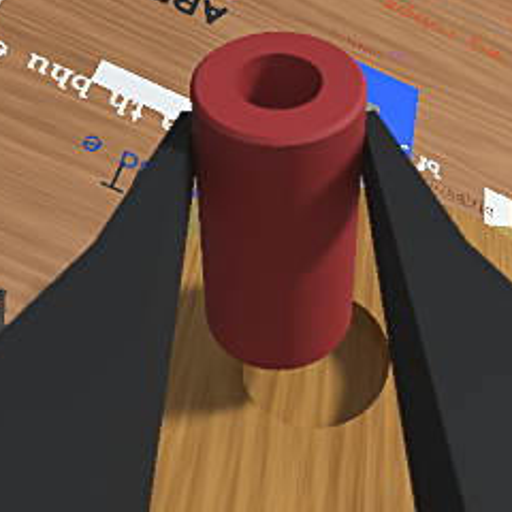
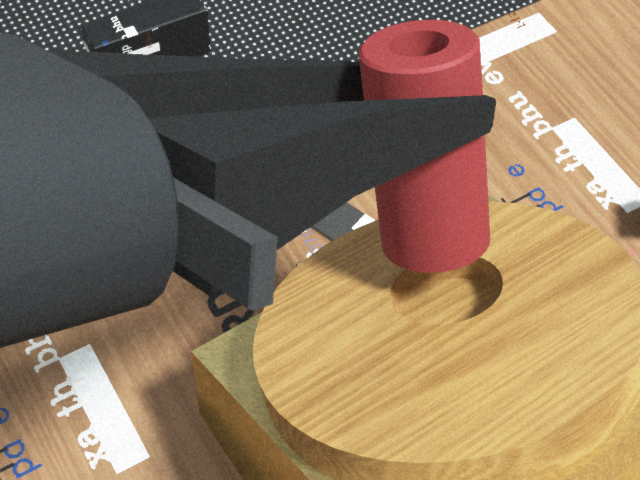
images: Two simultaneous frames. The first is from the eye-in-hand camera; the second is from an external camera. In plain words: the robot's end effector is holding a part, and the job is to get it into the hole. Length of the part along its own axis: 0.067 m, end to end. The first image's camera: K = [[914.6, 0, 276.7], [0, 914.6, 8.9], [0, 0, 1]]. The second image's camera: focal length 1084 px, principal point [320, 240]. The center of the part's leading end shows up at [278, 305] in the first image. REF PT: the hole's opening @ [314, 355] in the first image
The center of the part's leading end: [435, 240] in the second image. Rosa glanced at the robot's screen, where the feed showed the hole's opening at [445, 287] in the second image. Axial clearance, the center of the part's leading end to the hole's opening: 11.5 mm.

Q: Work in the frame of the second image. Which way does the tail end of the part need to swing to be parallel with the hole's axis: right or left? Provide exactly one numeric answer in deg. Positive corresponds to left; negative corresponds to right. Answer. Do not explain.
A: 4.5

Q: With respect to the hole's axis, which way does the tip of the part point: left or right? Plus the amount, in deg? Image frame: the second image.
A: Left, 4.5 deg

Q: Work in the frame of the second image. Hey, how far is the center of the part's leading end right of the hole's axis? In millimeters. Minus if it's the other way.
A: -0.5

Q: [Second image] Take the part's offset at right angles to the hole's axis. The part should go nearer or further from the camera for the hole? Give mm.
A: Nearer, 9.9 mm.

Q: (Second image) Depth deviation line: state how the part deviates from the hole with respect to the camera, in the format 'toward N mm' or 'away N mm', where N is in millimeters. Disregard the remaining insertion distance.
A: away 9.9 mm
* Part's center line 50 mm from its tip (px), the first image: [278, 147]
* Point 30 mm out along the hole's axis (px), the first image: [311, 278]
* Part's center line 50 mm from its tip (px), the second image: [423, 98]
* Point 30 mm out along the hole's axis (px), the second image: [431, 209]
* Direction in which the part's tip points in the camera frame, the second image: [0.13, 0.82, 0.56]
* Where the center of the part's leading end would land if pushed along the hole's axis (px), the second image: [441, 269]
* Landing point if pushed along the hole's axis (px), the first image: [280, 333]
